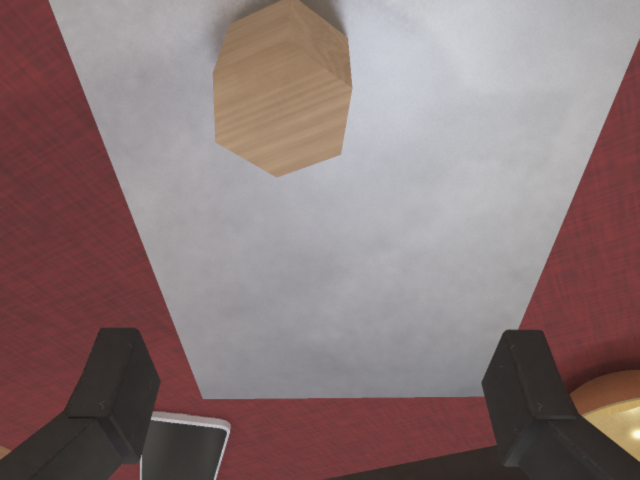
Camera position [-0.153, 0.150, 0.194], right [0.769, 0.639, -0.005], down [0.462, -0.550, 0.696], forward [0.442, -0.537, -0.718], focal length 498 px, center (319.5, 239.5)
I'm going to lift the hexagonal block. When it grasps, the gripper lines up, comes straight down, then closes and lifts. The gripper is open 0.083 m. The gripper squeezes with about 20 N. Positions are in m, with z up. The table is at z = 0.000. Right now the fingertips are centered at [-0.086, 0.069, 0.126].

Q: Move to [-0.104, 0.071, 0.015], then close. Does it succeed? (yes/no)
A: yes

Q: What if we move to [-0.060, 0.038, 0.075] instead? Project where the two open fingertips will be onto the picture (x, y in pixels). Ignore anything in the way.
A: [209, 298] and [431, 299]

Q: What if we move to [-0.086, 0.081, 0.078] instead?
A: [208, 201] and [484, 202]

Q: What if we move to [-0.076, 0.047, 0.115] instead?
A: [157, 365] and [440, 367]
